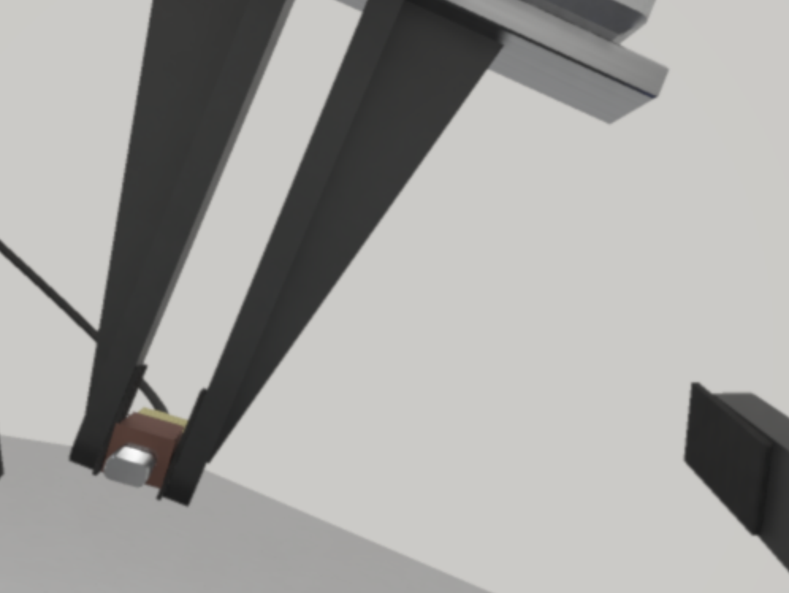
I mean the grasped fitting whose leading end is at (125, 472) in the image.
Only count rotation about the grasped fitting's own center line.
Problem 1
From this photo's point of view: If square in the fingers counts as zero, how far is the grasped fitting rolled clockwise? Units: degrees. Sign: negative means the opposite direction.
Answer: -5
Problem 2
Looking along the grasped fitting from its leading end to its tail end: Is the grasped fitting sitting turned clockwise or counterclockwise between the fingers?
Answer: Counterclockwise
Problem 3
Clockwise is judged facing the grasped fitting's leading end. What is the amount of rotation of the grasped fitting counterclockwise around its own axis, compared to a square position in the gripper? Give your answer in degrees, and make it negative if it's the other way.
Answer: 5
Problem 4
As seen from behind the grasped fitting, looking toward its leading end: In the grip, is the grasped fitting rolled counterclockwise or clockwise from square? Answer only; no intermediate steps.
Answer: Clockwise
